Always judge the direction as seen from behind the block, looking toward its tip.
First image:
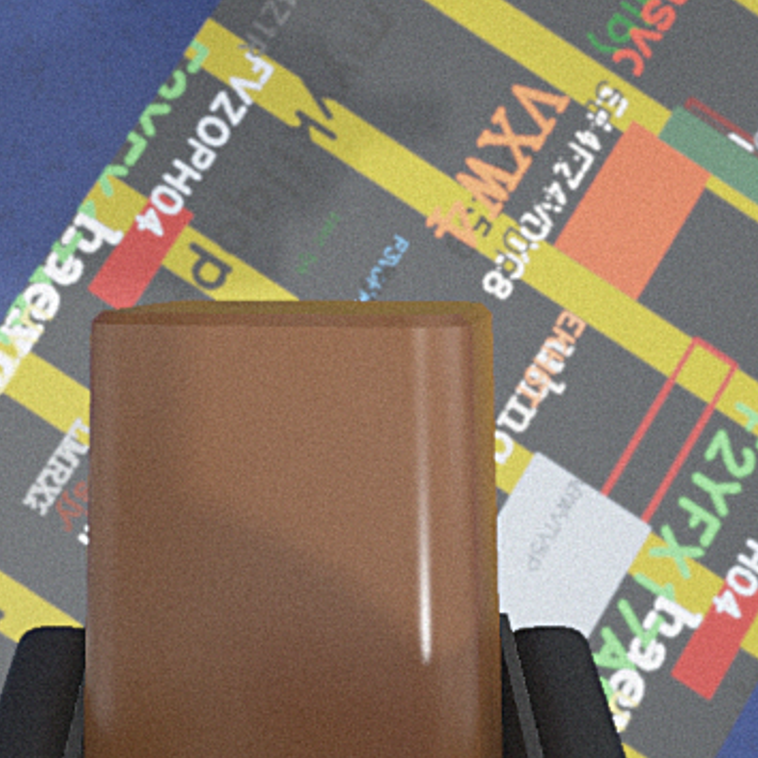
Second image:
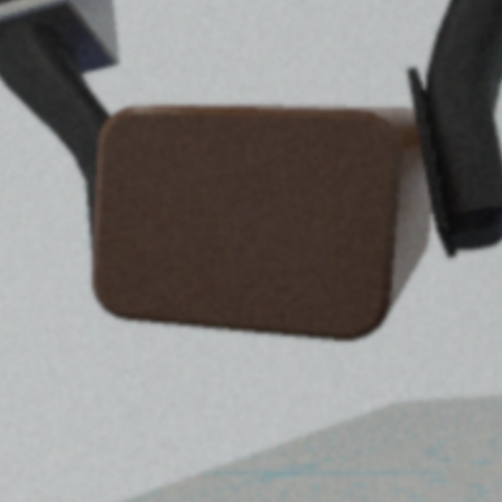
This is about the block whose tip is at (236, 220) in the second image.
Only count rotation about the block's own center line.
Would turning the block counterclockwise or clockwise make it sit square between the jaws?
clockwise
